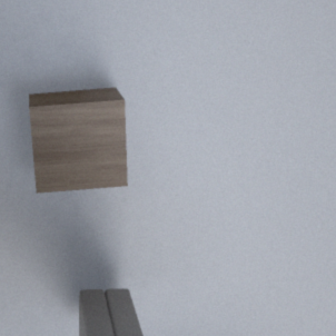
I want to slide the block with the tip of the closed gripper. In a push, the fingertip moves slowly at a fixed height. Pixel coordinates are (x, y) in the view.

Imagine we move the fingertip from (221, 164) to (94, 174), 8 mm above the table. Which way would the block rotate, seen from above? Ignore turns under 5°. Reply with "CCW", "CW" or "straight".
CW
